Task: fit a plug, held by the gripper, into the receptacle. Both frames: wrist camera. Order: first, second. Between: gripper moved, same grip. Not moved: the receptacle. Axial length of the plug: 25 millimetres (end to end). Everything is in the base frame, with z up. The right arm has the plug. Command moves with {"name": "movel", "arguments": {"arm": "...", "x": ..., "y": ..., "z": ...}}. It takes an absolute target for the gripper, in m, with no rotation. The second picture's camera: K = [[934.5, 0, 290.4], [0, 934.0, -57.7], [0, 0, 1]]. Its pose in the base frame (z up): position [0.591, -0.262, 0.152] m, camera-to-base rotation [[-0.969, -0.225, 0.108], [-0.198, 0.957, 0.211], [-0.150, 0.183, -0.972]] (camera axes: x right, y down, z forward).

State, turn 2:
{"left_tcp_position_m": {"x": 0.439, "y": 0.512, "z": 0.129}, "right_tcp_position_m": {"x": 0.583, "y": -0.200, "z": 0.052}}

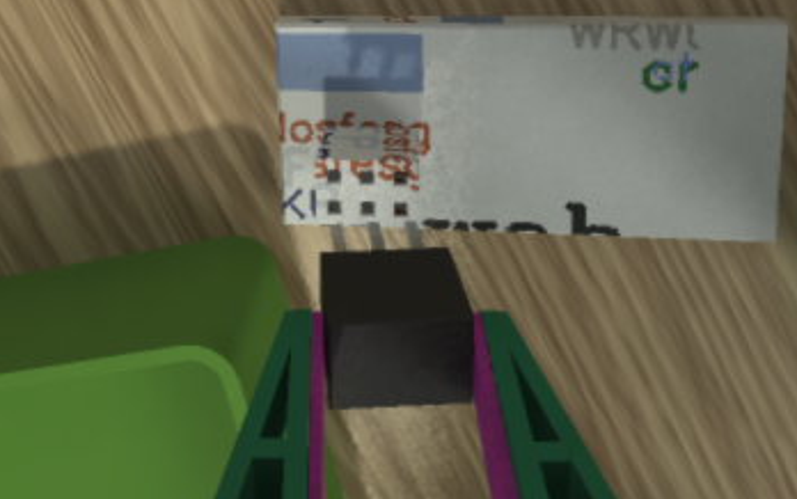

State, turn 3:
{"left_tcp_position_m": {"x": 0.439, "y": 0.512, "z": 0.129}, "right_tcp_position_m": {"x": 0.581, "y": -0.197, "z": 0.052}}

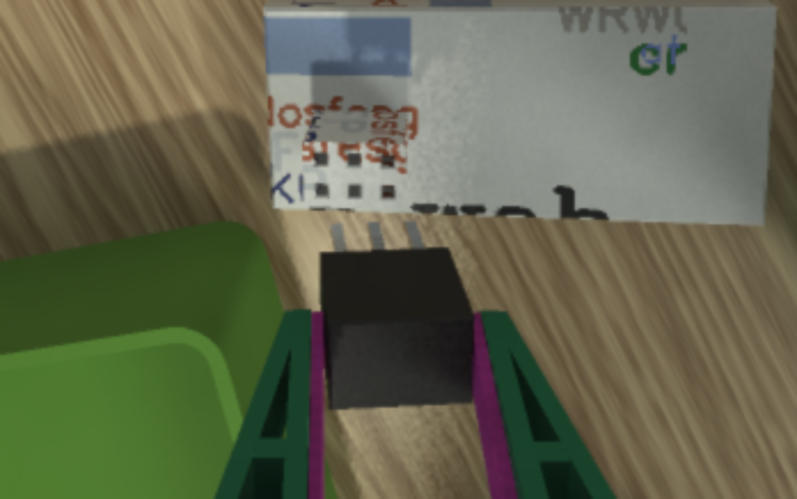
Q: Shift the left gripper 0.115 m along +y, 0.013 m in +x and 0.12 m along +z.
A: {"name": "movel", "arguments": {"arm": "left", "x": 0.452, "y": 0.627, "z": 0.249}}
